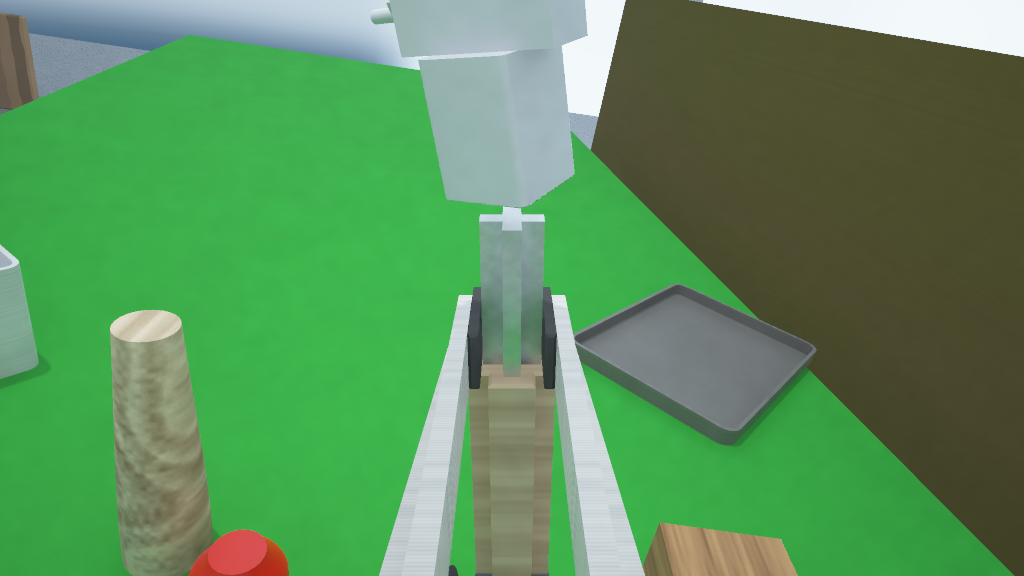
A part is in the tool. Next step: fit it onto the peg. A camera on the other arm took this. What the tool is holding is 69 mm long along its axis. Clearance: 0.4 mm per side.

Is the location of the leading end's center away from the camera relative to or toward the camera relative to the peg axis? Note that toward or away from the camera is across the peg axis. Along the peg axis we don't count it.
toward
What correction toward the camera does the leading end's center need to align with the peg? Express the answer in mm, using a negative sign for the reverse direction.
-2.6
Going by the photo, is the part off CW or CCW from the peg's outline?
It's off 34° CW.
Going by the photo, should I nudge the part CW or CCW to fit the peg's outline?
Nudge it 34° CCW.
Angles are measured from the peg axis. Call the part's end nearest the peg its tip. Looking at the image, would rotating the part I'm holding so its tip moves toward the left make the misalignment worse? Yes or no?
No
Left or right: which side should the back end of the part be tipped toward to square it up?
Right
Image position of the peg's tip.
(512, 217)
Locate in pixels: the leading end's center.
(511, 187)
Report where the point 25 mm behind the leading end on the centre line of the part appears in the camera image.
(486, 22)
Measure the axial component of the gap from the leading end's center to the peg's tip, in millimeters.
6.3 mm
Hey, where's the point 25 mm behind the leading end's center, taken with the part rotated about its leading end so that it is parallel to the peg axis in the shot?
(511, 20)
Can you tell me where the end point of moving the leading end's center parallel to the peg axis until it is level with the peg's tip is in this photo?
(511, 223)
